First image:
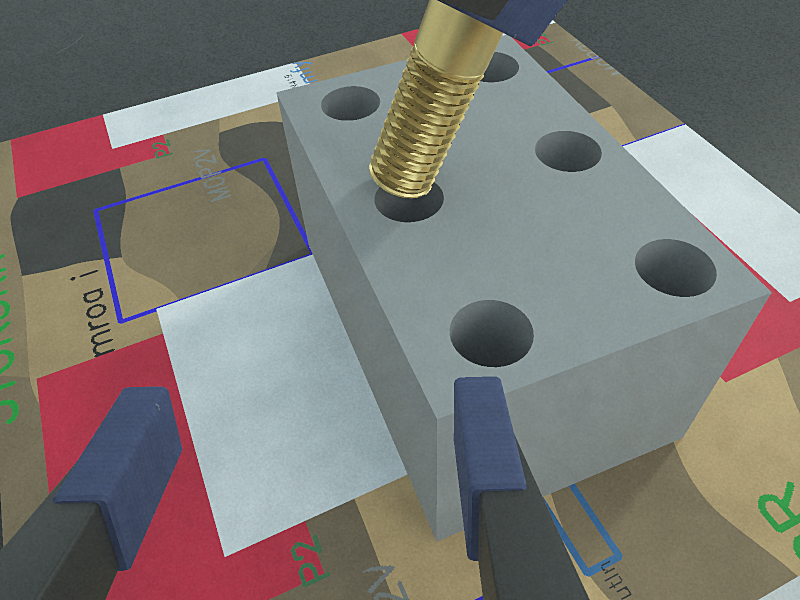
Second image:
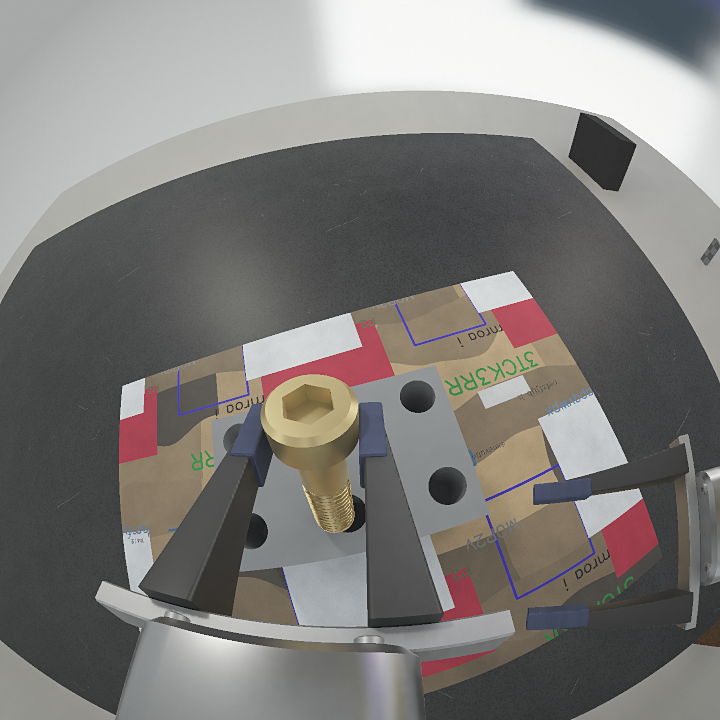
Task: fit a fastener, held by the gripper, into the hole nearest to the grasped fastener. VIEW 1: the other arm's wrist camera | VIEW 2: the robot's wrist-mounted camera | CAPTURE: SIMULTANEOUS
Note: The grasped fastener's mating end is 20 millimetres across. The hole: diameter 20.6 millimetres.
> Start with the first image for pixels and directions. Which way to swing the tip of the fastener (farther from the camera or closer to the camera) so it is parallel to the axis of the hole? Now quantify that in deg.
1 degree farther

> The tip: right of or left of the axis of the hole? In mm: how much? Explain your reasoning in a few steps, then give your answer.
Tip at [399, 177], hole at [409, 198]
Gap along the axis ≈ 3.8 mm
Pushed straight in, it lands at [400, 186]
Its miss has a component of 8.4 px left
Scale that way ≈ 3.35 px/mm
Offset = 8.4 / 3.35 = 2.5 mm
Answer: 2.5 mm left

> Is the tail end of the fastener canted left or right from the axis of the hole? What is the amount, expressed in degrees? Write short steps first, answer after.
Tip at [399, 177]
30 mm back along its center line: [435, 91]
If it were straight, that would be at [394, 87]
The difference has a component of 40.6 px right
At about 3.81 px/mm, that's 40.6 / 3.81 = 10.7 mm
Its tail end leans asin(10.7 / 30) = 21° that way, so its tip points left
Answer: 21 degrees right

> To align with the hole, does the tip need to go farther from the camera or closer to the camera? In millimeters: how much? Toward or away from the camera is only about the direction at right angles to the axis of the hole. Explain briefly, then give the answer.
Tip at [399, 177], hole at [409, 198]
Gap along the axis ≈ 3.8 mm
Pushed straight in, it lands at [400, 186]
Its miss has a component of 11.7 px farther from the camera
Scale that way ≈ 2.23 px/mm
Offset = 11.7 / 2.23 = 5.2 mm
Answer: 5.2 mm closer

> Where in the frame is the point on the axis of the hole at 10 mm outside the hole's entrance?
[407, 171]

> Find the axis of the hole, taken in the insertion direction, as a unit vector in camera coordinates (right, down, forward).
[0.04, 0.64, 0.77]

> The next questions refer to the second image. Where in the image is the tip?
[335, 516]

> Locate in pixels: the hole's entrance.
[347, 513]

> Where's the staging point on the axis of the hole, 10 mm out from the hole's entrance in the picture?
[344, 511]

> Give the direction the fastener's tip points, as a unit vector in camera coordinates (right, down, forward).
[0.05, 0.78, 0.62]

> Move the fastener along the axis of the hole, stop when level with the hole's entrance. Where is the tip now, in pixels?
[336, 516]

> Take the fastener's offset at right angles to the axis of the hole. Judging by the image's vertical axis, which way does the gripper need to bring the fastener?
Up

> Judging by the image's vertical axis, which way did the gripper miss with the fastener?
Down
